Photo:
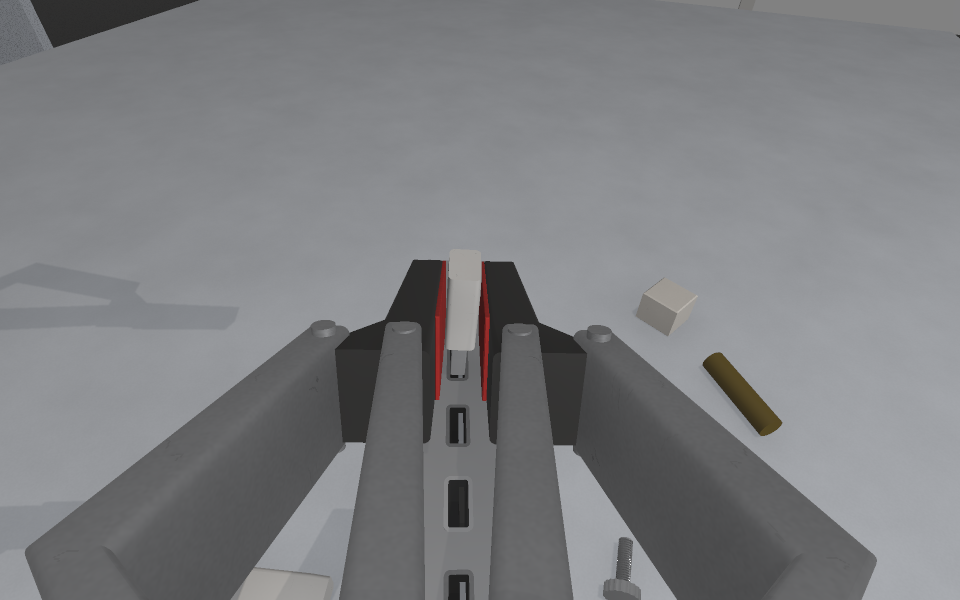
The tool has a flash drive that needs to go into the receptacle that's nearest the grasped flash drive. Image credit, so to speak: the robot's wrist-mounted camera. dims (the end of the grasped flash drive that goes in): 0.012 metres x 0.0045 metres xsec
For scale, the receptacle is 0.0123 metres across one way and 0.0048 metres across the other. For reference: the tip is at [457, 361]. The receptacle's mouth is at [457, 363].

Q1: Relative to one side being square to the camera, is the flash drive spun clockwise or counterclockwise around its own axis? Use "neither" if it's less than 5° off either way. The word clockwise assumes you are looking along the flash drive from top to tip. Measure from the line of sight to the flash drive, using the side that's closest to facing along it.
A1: neither

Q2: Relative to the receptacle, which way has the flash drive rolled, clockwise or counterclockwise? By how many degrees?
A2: 1° clockwise
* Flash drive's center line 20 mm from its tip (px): [461, 315]
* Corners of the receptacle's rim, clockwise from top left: [450, 349], [464, 349], [465, 378], [450, 378]
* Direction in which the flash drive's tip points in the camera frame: [-0.07, 0.74, 0.67]
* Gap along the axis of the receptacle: 2 mm
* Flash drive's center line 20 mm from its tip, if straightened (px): [458, 316]
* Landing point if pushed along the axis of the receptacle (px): [457, 364]
